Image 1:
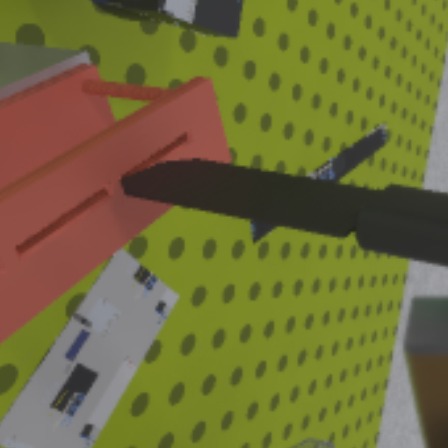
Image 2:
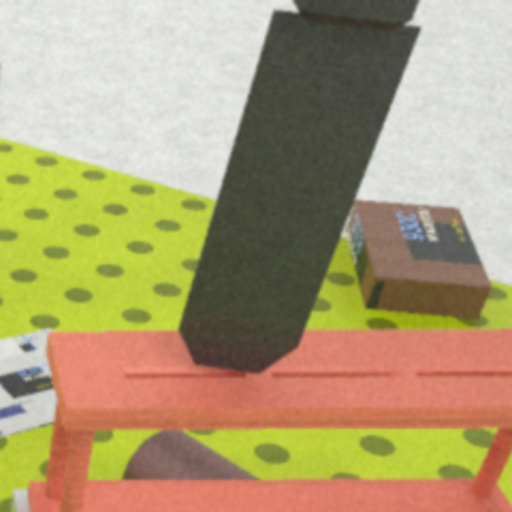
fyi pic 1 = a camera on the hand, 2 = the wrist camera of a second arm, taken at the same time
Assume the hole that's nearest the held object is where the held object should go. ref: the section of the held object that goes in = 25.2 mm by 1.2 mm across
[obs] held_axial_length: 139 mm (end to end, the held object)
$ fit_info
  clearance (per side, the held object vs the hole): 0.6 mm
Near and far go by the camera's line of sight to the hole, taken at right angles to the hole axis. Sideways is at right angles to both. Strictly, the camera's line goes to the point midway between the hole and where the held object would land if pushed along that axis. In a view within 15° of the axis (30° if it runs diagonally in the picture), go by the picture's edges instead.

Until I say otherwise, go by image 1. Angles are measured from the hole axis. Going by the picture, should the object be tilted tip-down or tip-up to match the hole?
tip-down
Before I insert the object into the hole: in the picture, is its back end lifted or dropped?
Dropped
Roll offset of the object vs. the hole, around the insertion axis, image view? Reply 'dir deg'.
cw 9
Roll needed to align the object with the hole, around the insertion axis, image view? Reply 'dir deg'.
ccw 9
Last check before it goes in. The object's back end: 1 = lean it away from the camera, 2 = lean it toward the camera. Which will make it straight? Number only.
1
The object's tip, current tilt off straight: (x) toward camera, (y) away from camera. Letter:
y
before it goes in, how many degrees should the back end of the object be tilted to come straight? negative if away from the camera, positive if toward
-4°
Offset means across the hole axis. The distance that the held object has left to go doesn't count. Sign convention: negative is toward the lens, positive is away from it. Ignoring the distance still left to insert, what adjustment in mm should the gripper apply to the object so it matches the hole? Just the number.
6.8
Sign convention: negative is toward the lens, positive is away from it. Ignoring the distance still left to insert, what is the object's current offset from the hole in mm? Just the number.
-6.8
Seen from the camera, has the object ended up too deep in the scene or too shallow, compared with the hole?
Too shallow
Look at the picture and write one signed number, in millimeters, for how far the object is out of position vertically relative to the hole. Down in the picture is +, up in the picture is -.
+4.7 mm
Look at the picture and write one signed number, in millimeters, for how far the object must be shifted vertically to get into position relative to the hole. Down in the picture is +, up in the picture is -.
-4.7 mm
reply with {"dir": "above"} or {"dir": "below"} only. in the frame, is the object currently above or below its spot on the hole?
{"dir": "below"}
